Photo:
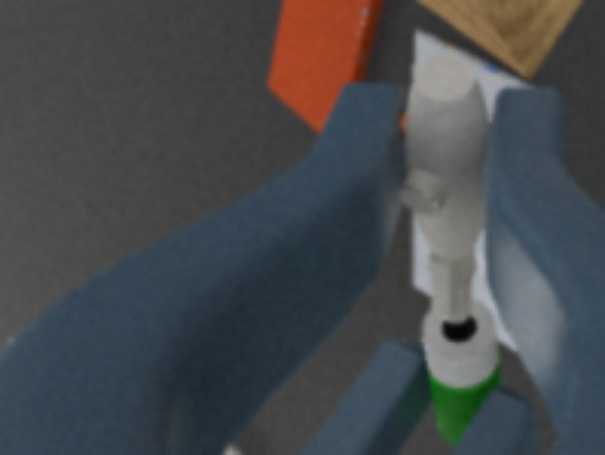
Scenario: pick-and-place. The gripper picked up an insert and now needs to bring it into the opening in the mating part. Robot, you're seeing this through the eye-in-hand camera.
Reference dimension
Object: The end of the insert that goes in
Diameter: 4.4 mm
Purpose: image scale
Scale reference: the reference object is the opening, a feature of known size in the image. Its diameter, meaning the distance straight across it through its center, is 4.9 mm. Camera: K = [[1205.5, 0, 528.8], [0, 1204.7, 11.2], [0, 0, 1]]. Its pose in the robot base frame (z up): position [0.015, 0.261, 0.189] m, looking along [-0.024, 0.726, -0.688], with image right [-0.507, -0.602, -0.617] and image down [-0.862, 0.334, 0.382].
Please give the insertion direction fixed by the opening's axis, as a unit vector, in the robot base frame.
[-0.68, 0.71, -0.18]
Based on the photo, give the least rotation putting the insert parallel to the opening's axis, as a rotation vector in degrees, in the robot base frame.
[3, 5, 9]
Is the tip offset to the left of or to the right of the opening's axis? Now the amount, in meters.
0.0002 m left
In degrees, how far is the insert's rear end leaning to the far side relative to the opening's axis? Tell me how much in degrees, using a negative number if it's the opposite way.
-10.6
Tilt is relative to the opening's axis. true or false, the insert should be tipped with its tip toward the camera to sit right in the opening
true
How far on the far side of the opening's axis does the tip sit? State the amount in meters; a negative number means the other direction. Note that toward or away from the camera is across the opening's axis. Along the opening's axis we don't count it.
-0.0011
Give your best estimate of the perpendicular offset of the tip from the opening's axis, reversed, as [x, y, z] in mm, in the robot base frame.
[0.6, 0.3, -0.9]
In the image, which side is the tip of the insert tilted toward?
Left
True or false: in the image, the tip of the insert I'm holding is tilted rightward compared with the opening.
False
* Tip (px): (455, 307)
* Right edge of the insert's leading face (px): (472, 305)
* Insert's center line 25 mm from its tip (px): (451, 213)
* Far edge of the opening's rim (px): (457, 312)
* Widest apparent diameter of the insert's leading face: 34 px
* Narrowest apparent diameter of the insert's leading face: 31 px
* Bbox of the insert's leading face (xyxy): [438, 291, 472, 323]
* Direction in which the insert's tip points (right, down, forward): [-0.03, 0.62, 0.78]
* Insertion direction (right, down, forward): [0.03, 0.75, 0.66]
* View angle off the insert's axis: 24.7°
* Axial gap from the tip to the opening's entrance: 0.0062 m
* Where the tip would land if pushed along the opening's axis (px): (458, 334)
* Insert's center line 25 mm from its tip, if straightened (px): (440, 181)
